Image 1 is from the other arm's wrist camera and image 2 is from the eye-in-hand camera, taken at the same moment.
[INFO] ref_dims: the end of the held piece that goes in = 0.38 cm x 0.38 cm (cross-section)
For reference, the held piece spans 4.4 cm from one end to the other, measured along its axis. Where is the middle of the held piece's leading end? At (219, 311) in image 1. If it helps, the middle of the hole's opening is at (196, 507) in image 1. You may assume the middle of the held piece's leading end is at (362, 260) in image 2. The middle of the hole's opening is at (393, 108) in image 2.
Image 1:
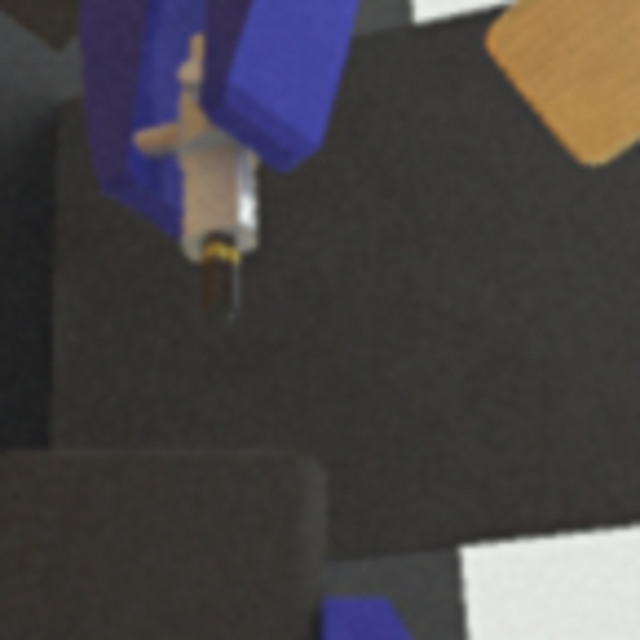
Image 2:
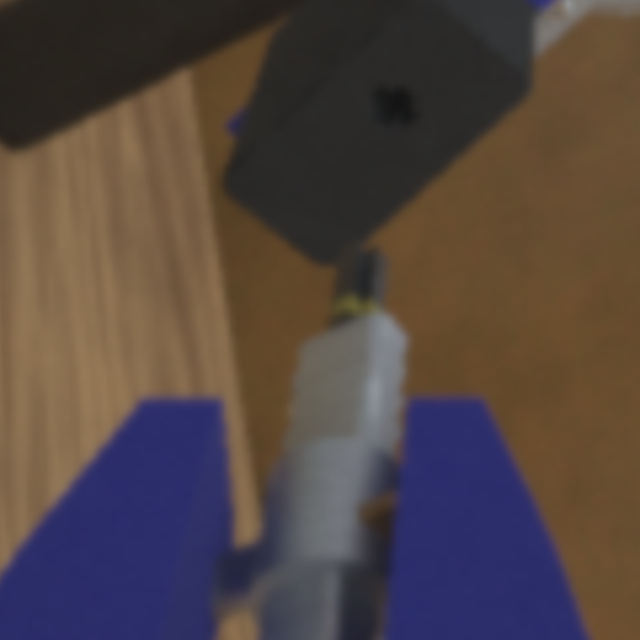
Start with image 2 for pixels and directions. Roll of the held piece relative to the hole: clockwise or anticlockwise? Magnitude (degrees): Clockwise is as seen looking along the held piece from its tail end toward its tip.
Hard to tell from this view: probably between 42 degrees clockwise and 12 degrees clockwise. I'd look again from closer, or from another side.
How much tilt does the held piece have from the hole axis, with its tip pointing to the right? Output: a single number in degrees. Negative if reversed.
-3
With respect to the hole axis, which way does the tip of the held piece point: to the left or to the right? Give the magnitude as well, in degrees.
3 degrees left
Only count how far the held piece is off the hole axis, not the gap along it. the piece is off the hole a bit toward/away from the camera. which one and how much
toward, 1.1 mm
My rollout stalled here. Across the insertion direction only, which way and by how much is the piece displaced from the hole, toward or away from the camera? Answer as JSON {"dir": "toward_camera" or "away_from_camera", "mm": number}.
{"dir": "toward_camera", "mm": 1.1}
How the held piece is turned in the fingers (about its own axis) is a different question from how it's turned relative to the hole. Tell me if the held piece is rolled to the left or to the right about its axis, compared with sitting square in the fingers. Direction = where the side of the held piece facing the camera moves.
Left
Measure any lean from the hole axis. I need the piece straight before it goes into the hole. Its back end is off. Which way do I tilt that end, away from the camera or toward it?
Toward the camera.
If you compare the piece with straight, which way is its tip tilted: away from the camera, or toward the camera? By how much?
Toward the camera, 5 degrees
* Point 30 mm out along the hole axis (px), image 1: (212, 283)
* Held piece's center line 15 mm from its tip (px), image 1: (219, 209)
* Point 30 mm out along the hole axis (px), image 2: (356, 298)
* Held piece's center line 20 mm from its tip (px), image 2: (340, 447)
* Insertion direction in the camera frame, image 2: [0.02, -0.43, 0.90]
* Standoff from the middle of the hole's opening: 26.5 mm
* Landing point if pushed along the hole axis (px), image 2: (394, 98)
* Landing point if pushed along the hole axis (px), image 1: (206, 512)
